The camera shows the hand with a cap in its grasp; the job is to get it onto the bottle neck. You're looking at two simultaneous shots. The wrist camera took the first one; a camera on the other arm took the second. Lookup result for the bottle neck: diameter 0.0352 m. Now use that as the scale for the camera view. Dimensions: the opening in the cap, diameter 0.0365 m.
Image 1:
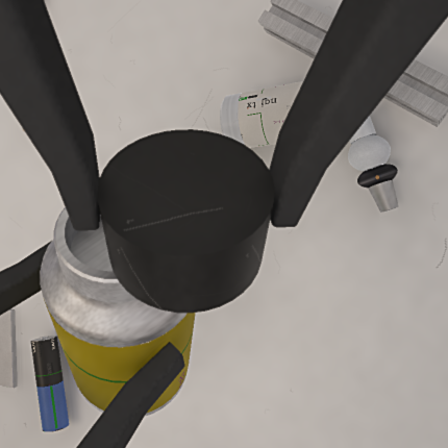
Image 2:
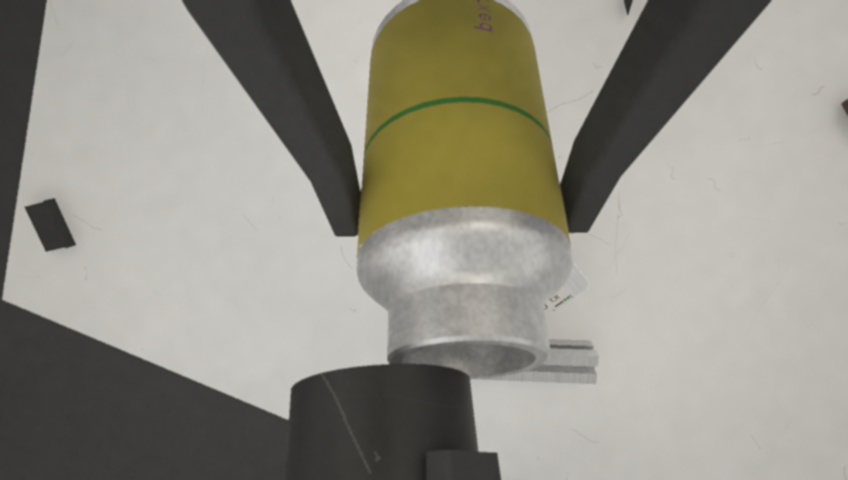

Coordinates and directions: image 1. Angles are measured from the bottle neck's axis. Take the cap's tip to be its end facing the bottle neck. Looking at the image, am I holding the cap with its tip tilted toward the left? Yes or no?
No
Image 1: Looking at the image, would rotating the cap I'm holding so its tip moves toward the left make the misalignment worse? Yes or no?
No
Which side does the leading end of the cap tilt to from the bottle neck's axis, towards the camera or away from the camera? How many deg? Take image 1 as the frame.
towards, 3°
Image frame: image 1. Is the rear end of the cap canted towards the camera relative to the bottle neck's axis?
no
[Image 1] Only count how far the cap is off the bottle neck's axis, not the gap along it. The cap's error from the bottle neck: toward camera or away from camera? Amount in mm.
Toward camera, 9.2 mm.
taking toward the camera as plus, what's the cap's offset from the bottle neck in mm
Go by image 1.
+9.2 mm
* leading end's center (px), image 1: (185, 246)
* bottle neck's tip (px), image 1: (115, 228)
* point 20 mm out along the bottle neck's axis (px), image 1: (110, 179)
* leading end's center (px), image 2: (382, 386)
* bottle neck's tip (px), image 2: (468, 362)
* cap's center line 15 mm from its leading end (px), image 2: (384, 458)
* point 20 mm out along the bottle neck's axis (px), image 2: (473, 465)
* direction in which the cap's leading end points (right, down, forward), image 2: [-0.08, -0.87, 0.48]
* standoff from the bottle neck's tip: 3.0 mm
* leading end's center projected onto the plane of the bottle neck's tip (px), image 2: (382, 372)
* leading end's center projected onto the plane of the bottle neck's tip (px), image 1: (184, 253)
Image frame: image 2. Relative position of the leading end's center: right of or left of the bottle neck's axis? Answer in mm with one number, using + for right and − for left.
-19.1
